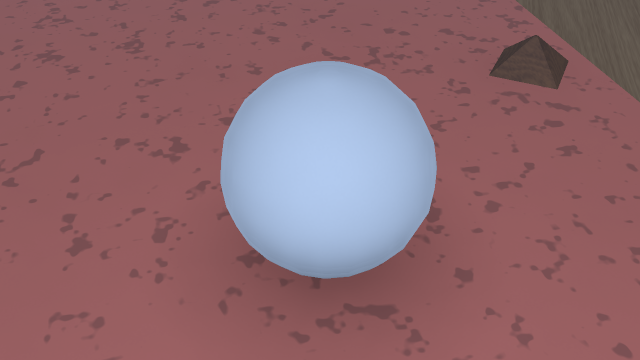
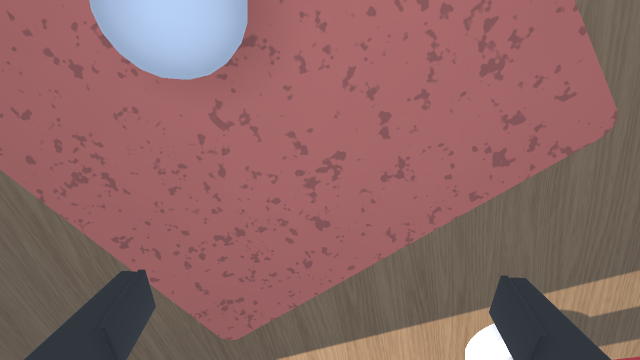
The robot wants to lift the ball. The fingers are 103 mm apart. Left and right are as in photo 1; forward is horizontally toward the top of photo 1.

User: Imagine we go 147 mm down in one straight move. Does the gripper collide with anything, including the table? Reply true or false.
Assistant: false
